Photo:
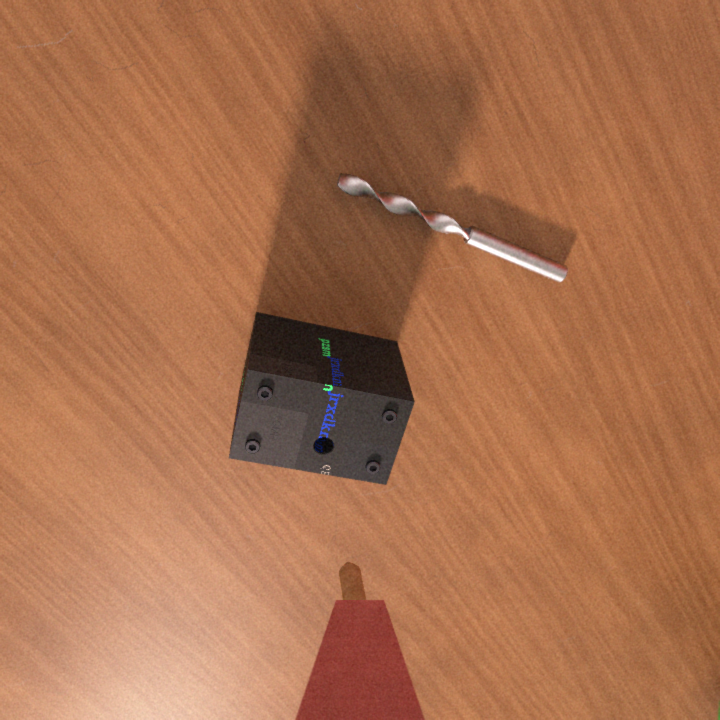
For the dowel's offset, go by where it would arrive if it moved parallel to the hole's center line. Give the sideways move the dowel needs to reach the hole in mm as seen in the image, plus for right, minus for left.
-3.8 mm
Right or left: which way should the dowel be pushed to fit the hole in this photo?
It should be pushed to the left.
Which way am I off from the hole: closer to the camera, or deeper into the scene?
Deeper into the scene.
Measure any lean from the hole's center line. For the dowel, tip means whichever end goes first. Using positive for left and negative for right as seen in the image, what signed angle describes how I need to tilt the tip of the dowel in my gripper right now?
-3°
